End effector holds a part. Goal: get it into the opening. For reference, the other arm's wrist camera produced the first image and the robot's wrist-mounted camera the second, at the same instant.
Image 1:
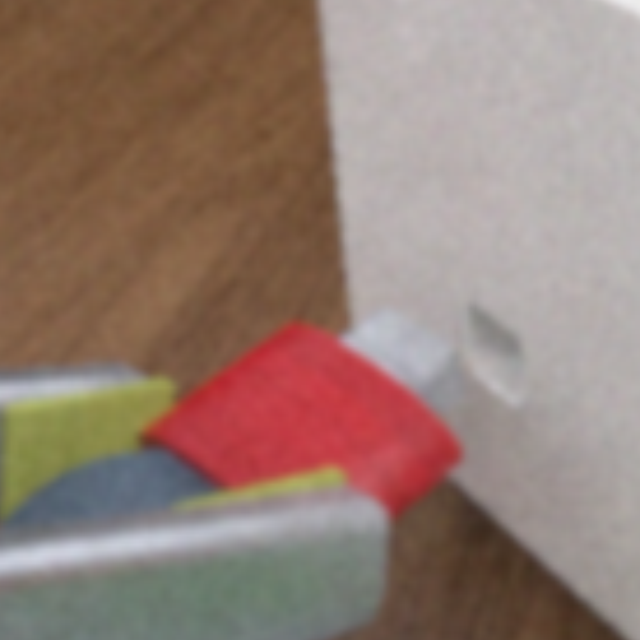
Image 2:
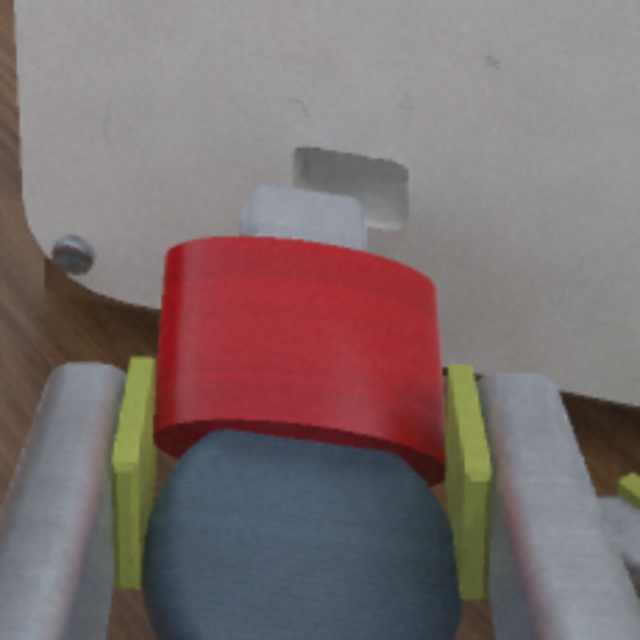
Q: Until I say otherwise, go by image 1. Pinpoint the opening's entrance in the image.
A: (493, 354)

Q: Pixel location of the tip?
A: (424, 351)

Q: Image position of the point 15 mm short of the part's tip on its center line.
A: (305, 444)

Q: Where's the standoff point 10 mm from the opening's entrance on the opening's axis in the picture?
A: (400, 384)

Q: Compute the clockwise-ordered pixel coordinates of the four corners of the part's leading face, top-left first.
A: (383, 303), (457, 350), (466, 399), (393, 351)

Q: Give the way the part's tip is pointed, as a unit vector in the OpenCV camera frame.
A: [0.62, -0.55, 0.56]

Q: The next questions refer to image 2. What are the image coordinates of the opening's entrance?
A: (348, 188)

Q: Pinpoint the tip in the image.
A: (301, 212)

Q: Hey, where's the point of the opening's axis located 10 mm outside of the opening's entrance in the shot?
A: (328, 255)

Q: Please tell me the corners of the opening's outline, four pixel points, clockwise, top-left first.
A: (293, 146), (409, 167), (402, 229), (289, 208)

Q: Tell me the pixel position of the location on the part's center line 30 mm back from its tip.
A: (301, 521)

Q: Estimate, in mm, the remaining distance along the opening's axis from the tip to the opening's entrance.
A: 5.6 mm

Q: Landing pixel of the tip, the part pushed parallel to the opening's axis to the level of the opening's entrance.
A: (313, 176)

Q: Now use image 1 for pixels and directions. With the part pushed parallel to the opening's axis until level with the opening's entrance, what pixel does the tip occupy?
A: (475, 335)

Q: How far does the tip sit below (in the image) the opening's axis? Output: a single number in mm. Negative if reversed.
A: -2.4

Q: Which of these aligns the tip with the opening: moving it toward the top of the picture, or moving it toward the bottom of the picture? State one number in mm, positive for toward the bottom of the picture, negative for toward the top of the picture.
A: 2.4

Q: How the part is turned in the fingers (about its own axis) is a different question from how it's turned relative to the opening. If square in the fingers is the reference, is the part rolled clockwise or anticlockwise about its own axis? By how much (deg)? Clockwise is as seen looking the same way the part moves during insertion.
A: clockwise, 13 degrees

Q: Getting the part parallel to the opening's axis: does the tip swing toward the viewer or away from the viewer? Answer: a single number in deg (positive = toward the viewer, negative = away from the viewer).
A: 3

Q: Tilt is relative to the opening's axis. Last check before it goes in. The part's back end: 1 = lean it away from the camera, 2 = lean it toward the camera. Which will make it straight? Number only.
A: 1

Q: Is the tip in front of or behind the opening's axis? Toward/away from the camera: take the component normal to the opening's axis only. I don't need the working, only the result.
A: behind

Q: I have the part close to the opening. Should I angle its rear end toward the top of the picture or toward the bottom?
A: Top

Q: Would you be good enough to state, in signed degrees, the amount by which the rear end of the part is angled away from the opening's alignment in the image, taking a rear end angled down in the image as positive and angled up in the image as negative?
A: +19°

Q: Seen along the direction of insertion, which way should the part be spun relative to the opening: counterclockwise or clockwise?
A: It should be spun counterclockwise.
